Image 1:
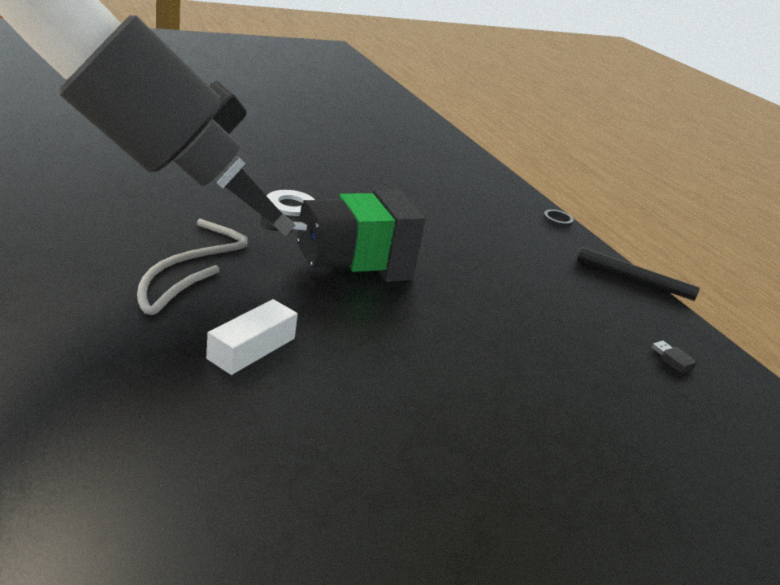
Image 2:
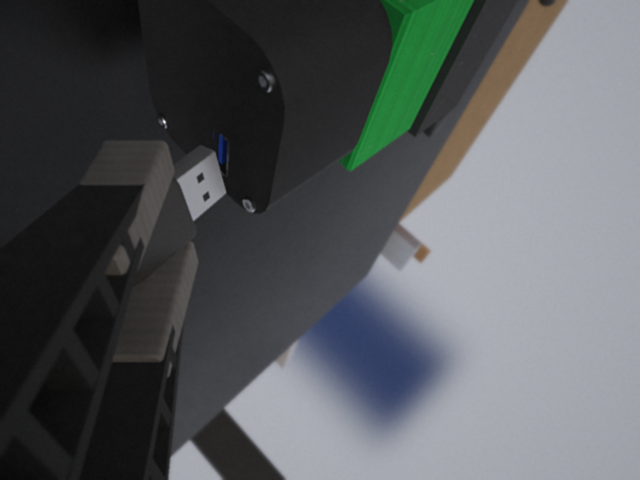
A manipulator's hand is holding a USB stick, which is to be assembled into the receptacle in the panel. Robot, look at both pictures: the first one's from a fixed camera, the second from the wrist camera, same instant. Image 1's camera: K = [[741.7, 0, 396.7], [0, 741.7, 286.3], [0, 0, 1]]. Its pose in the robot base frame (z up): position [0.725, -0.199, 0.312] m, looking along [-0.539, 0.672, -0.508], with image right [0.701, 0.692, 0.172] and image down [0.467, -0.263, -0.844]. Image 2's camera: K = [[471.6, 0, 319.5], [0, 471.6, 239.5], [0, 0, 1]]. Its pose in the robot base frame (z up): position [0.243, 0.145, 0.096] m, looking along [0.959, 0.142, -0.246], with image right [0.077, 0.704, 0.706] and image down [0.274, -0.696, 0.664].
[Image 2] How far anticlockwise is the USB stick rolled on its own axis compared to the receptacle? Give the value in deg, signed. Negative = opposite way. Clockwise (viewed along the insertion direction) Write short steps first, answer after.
Across its leading end, its midline runs from (207, 147) to (219, 189)
Matched to the receptacle, that would run from (214, 150) to (213, 185)
So it's rolled about 18° anticlockwise
Answer: 18
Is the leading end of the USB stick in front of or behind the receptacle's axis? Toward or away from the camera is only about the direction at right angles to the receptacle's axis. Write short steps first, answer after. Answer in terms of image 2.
Image 2: leading end at (214, 169), receptacle at (220, 153)
Image 1: leading end at (304, 226), receptacle at (312, 234)
Let g be the gap along the axis, d the offset away from image 2's camera, and s the offset downward in image 2
s ≈ 2.4 mm
In image 2 it looks 3.0 mm out along the axis: 0.9 g + 0.44 d - 0.01 s = 3.0
In image 1 it looks -6.9 mm across the axis (down is positive): 0.89 d - 0.47 s = -6.9
Solving: g = 6.5 mm, d = -6.5 mm
Answer: In front
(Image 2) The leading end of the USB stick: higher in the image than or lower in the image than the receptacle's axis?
Lower
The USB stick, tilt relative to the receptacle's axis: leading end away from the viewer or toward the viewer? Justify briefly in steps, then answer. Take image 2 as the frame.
If it were straight, the USB stick would be seen about 66° from end-on
It's seen about 62° from end-on
Its rear end leans 66 - 62 = 4° toward the viewer, so its leading end points away from the viewer
Answer: Away
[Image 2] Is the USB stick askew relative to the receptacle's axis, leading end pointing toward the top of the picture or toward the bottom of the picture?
Up
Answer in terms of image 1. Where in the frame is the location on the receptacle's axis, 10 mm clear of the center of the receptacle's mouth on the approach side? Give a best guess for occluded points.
(300, 235)
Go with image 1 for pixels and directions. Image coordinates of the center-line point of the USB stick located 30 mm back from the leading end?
(267, 222)
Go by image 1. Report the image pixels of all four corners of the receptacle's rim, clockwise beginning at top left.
(310, 228), (315, 236), (314, 241), (310, 233)
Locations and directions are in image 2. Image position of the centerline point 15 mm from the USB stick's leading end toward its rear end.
(163, 209)
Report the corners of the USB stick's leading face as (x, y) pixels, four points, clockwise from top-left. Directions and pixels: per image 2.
(200, 143), (215, 150), (227, 192), (212, 186)
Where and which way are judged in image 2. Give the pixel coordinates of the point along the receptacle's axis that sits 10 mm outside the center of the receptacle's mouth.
(185, 172)
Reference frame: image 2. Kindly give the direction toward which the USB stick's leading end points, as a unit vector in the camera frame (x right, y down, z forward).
[0.57, -0.63, 0.53]
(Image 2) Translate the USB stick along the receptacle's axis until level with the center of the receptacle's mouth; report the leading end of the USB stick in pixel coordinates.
(236, 156)
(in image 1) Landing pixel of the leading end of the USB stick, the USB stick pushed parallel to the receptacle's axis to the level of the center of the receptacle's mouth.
(312, 226)
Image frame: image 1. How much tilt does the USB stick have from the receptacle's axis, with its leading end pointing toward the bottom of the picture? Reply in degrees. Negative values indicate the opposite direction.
7
